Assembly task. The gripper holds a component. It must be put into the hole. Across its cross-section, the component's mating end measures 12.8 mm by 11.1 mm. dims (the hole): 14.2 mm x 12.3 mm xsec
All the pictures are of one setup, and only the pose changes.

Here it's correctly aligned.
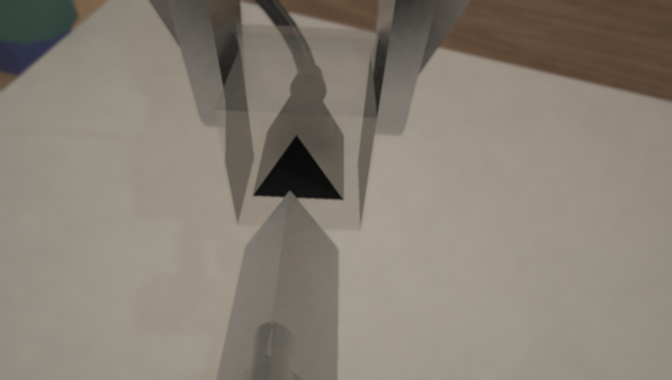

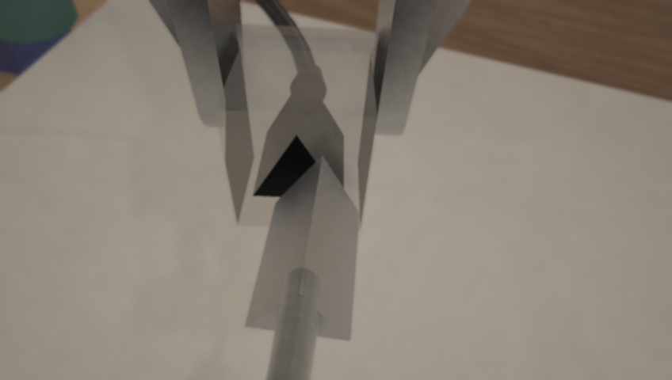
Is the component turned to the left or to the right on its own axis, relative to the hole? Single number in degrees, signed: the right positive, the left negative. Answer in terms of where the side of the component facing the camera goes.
3

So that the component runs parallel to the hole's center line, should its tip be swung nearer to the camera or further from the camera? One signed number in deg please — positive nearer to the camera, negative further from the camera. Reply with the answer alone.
-5

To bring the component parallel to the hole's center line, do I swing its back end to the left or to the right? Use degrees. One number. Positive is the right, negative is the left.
4

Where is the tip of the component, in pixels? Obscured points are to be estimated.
(319, 190)

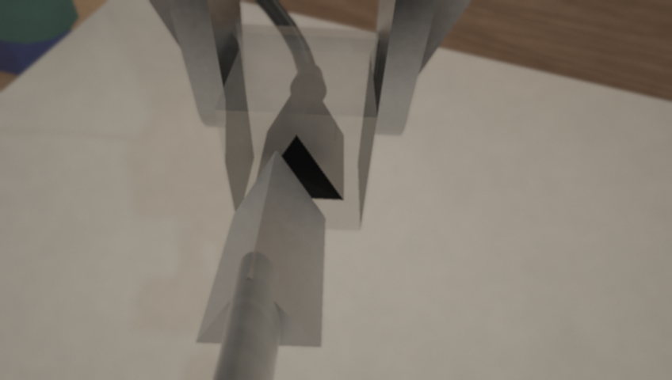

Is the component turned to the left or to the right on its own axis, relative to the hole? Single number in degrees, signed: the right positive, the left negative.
0

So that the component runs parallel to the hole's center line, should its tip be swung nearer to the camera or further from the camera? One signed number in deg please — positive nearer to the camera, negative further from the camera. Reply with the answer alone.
6

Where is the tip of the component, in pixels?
(278, 193)

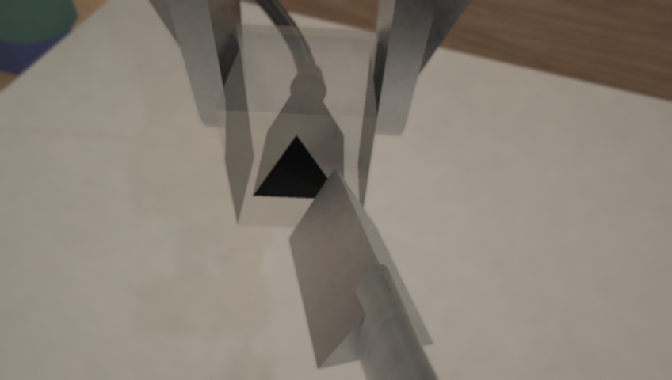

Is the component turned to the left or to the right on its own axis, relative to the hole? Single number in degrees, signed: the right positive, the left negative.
0

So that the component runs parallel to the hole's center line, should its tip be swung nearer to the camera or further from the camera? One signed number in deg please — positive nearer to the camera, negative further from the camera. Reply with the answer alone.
9

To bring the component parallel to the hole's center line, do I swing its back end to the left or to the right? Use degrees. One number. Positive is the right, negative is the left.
-14

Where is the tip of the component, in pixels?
(333, 210)

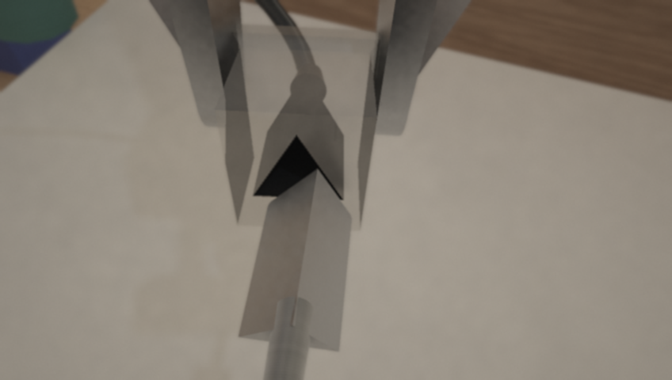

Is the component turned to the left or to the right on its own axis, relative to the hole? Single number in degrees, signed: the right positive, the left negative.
6

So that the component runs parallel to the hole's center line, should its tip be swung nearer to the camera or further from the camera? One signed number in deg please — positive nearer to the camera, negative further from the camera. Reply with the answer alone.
-14

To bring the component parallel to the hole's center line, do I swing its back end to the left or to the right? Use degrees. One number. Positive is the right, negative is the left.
4

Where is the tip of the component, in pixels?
(312, 196)

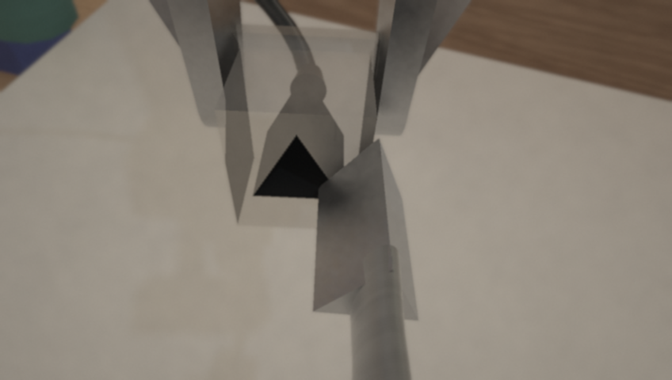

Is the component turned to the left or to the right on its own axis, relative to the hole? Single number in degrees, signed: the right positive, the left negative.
7

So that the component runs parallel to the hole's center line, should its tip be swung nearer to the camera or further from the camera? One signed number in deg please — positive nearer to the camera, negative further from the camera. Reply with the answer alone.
-4

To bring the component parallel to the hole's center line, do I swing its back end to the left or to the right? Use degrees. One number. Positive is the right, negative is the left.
0

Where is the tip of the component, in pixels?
(366, 174)

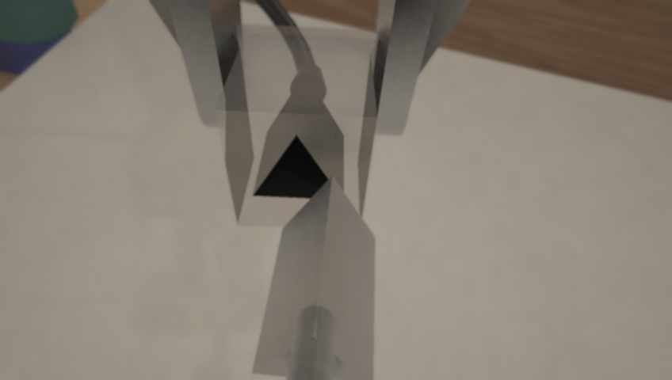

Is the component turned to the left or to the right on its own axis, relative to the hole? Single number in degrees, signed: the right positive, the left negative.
0

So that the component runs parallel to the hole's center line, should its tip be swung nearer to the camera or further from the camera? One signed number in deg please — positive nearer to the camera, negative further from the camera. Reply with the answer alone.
-2

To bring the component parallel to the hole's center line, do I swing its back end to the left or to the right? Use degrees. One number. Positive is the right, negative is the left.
3

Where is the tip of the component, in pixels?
(330, 213)

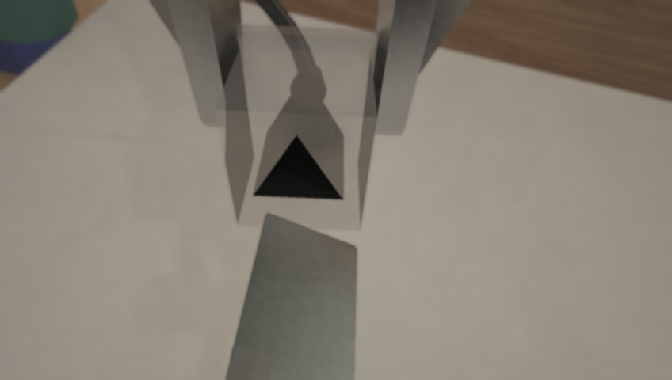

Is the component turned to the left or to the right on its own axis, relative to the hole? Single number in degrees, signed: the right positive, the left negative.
-34

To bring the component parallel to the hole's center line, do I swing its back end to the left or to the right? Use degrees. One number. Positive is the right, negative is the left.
2

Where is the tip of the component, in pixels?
(301, 243)
